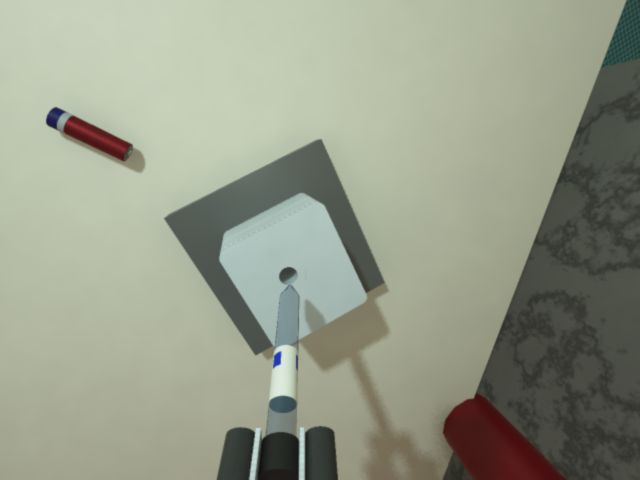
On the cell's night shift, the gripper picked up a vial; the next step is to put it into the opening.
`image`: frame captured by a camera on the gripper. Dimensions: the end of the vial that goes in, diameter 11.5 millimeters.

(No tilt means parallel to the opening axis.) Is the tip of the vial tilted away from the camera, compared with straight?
No
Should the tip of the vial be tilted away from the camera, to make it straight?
Yes
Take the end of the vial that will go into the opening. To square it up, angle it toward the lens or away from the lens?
Away from the lens
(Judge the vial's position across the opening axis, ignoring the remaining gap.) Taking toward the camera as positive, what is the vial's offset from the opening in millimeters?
1 mm
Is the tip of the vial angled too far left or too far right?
Too far right
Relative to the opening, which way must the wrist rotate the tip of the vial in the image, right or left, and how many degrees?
Left, 15.1 degrees
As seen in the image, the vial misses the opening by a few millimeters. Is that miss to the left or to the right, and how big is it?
To the left, 1 mm
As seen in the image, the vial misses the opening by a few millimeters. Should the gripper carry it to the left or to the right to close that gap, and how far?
To the right, 1 mm
